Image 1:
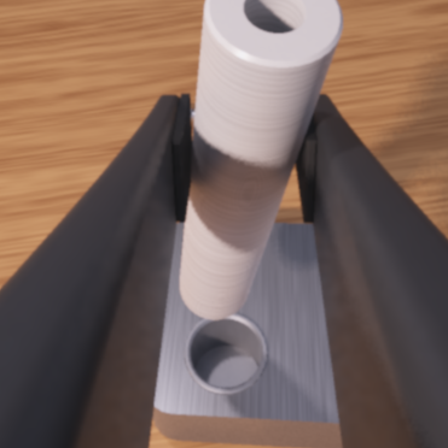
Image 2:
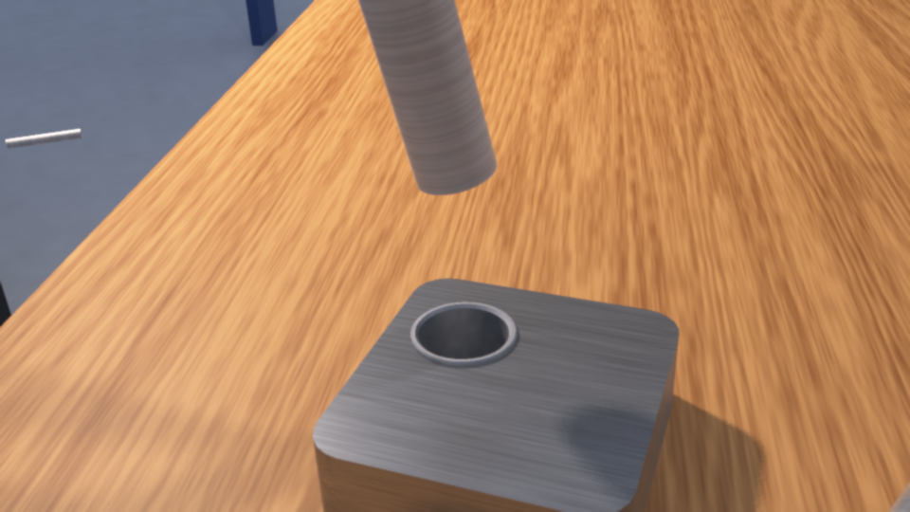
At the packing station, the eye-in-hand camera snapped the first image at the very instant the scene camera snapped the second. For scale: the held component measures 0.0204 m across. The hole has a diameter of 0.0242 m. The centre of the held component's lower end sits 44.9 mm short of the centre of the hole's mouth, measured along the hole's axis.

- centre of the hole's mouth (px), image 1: [225, 350]
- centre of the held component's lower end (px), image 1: [214, 284]
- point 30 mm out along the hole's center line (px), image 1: [223, 306]
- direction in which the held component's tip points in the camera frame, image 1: [-0.07, 0.59, 0.81]
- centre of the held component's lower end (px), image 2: [456, 173]
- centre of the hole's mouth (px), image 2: [463, 330]
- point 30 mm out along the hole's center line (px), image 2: [460, 231]
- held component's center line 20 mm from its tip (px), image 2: [435, 99]
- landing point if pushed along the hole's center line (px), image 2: [462, 325]
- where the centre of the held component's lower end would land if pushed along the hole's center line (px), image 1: [218, 353]
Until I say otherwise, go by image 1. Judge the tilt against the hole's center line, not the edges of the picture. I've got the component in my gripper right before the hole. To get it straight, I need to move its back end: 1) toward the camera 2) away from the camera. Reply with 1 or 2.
2
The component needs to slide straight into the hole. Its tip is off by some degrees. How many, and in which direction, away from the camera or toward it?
11 degrees, away from the camera.
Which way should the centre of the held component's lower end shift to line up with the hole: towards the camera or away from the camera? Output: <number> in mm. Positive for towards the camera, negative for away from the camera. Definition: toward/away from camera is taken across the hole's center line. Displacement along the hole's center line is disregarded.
-0.9
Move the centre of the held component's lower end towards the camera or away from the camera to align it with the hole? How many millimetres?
0.9 mm away
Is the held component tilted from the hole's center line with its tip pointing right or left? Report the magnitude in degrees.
6 deg left
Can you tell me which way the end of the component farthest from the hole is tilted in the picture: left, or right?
Right
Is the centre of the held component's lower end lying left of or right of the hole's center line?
left
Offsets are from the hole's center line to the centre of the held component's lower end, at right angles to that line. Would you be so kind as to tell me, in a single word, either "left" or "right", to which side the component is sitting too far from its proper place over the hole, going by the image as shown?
left
